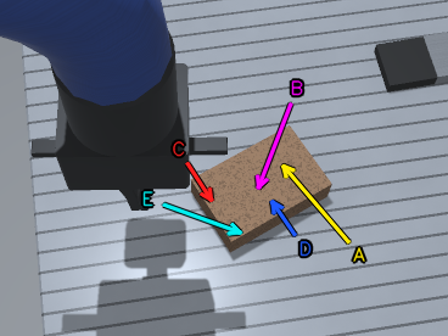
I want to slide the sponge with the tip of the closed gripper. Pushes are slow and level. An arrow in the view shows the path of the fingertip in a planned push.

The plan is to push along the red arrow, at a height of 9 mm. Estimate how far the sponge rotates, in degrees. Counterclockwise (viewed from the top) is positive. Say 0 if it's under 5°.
19
